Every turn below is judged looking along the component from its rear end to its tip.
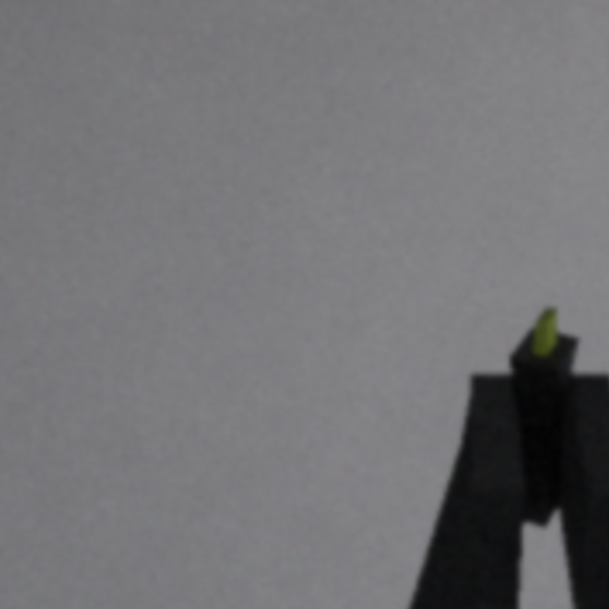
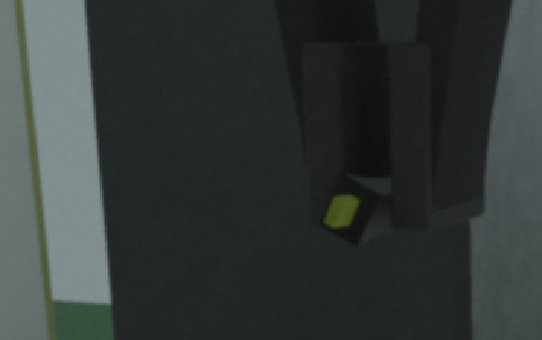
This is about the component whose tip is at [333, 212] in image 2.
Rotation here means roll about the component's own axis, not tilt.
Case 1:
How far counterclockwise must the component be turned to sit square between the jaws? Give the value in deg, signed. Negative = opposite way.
-25

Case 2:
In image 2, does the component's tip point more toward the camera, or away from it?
toward
